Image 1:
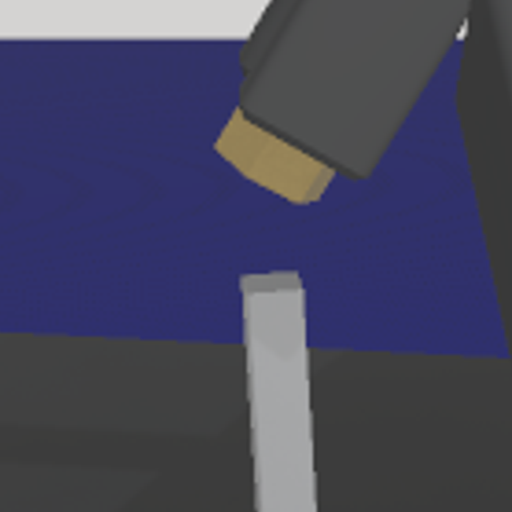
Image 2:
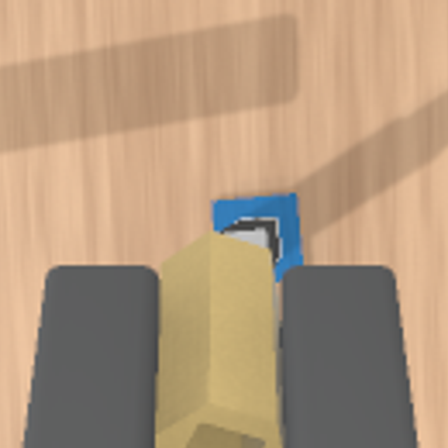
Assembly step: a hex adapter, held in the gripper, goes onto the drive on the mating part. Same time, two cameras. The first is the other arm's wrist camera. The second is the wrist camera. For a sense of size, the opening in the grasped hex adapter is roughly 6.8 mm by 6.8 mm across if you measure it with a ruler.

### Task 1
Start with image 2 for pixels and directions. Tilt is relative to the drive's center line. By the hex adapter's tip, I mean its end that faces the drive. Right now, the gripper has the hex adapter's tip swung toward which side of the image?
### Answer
Left

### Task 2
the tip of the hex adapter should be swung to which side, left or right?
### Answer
right

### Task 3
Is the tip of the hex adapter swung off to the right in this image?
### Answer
No.

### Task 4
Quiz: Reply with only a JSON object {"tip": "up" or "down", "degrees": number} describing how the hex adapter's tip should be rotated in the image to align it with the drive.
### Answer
{"tip": "down", "degrees": 34.0}

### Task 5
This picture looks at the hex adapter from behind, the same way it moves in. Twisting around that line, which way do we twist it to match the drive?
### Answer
Counterclockwise.

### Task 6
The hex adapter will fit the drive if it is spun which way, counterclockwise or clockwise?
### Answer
counterclockwise

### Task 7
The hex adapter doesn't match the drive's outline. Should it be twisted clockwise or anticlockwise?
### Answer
anticlockwise
